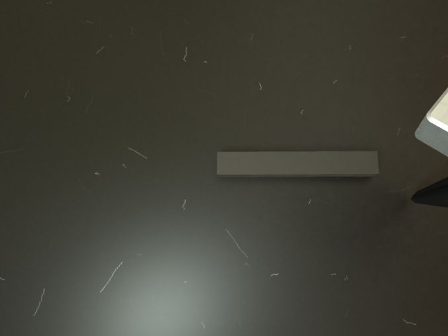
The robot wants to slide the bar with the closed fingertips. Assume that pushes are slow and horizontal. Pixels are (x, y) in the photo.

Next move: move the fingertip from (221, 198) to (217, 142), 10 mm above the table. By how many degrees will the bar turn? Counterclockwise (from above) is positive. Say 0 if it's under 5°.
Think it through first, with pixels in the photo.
In the photo, it goes mostly up.
The center of mass is at (296, 164).
The push's line passes left of the center of mass.
Pushing up, left of the center of mass, turns it clockwise.
Answer: -20
